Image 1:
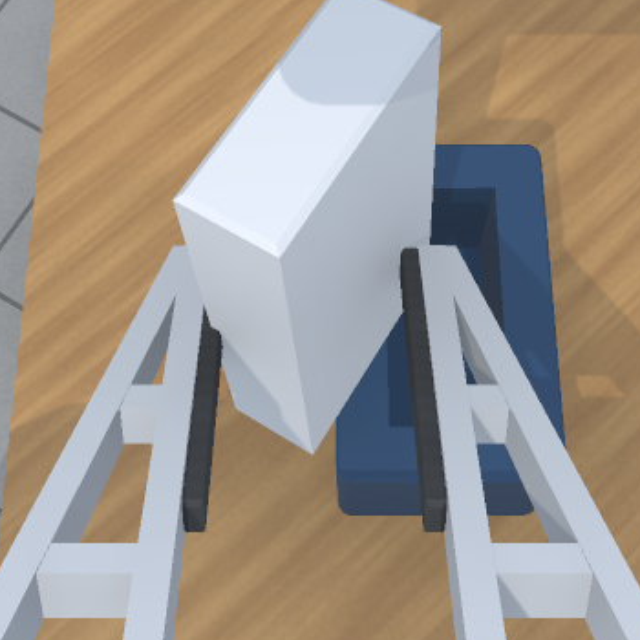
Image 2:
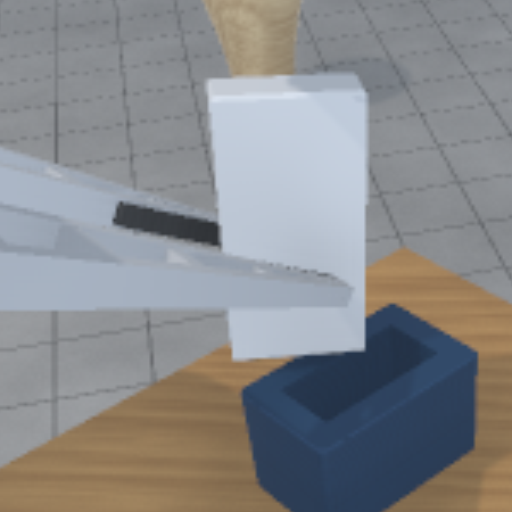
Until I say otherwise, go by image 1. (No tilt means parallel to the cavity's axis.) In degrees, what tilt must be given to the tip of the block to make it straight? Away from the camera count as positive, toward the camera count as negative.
+7°
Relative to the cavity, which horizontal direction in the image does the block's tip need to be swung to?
Left
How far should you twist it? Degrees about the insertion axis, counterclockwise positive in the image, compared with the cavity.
+32
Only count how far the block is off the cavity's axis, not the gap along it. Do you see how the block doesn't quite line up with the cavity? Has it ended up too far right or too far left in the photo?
It's ended up too far left.
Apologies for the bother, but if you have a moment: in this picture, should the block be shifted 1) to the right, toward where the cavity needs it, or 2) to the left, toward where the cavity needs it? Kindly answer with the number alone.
1
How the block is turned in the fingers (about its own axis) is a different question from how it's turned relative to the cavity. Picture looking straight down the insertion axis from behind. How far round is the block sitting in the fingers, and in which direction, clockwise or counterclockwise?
32° clockwise
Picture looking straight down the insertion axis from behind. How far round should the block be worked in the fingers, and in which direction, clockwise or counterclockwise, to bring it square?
32° counterclockwise
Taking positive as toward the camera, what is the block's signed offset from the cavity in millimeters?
+7.6 mm
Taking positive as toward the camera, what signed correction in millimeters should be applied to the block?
-7.6 mm
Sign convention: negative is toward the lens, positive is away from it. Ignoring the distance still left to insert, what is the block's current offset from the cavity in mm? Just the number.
-7.6
